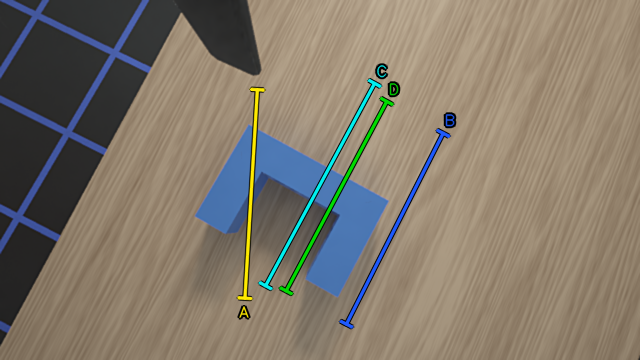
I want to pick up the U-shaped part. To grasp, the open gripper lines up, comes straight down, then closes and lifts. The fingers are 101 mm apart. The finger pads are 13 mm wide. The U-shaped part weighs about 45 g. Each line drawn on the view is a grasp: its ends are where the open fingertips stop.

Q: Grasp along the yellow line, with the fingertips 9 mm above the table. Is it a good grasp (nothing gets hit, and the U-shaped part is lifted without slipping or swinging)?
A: Yes.
